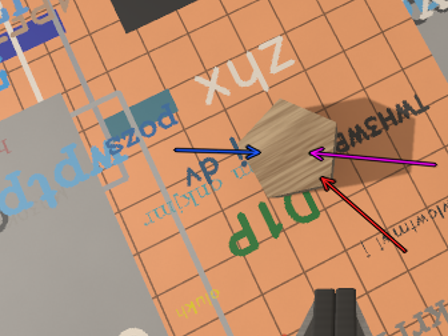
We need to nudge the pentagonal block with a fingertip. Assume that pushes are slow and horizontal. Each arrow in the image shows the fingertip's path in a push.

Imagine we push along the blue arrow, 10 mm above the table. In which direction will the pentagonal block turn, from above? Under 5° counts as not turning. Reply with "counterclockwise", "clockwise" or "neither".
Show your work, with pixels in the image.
The push goes from (175, 150) to (258, 152).
In the image, it goes mostly right.
The center of mass is at (294, 152).
The push's line passes through the center of mass.
Pushing right, through the center of mass, slides it with almost no turn.
Answer: neither
